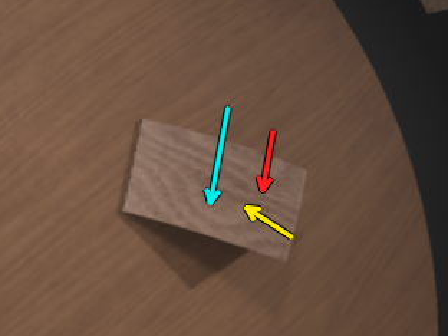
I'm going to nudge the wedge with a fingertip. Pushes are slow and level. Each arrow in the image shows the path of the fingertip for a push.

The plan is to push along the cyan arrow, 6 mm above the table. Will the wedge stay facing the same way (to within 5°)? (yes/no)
no
